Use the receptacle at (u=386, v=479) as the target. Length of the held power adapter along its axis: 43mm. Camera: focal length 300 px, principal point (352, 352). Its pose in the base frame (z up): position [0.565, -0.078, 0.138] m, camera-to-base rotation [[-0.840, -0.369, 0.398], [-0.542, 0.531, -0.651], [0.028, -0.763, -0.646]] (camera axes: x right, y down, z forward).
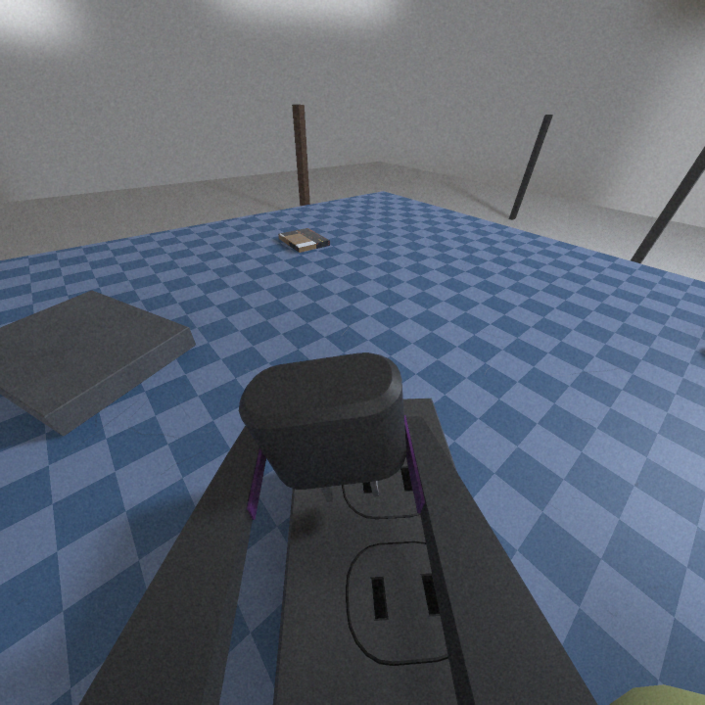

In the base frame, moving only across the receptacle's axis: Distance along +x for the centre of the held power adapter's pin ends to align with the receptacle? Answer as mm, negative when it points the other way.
-6
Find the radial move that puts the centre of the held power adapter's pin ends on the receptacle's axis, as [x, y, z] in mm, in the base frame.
[-5.6, -11.7, 0.0]
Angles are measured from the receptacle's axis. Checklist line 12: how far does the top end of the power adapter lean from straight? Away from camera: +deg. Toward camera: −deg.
-2°
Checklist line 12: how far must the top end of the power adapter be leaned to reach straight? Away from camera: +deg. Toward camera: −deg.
2°
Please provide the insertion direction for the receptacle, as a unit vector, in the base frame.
[0.00, 0.00, -1.00]
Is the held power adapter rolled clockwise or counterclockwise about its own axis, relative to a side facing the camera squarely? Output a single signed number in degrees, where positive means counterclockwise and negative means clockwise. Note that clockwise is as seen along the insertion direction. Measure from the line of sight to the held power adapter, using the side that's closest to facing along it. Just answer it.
-15
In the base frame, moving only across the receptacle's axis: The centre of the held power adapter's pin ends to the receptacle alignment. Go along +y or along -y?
-y
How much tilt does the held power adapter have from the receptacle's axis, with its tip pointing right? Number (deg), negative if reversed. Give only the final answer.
+10
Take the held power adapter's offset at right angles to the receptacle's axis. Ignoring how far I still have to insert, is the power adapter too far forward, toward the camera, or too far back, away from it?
It's too far forward.
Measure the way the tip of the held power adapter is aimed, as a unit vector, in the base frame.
[-0.15, -0.10, -0.98]
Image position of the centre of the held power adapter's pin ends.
(352, 488)
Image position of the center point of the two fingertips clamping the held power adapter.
(336, 423)
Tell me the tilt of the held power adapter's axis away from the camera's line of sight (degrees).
26 degrees
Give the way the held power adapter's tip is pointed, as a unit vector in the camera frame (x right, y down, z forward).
[0.15, 0.75, 0.64]
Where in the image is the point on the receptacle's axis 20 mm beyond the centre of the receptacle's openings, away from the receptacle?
(394, 443)
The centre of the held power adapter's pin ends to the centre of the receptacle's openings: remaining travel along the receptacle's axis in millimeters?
8 mm
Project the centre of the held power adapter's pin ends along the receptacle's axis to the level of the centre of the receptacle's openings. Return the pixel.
(351, 501)
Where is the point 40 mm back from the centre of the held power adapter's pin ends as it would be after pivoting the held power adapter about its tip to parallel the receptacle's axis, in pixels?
(358, 391)
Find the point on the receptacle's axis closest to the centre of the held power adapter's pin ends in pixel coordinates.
(389, 466)
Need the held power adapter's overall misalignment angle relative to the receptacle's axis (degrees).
10 degrees
